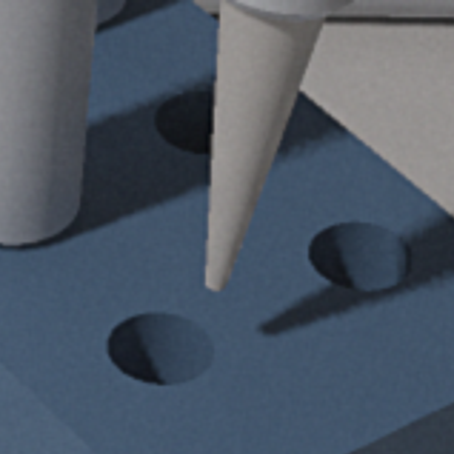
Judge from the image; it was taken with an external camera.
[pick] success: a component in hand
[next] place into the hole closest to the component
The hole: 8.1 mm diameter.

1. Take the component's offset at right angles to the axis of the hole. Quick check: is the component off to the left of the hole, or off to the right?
It's off to the right.
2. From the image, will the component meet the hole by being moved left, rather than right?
Yes
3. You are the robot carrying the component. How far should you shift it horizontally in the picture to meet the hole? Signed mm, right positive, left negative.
-3 mm
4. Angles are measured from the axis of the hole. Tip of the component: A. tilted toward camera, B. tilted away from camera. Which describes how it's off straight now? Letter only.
A
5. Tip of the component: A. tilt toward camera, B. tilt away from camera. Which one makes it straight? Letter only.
B
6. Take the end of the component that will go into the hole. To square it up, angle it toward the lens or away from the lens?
Away from the lens
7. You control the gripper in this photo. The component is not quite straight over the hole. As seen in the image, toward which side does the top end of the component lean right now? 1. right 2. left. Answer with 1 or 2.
1
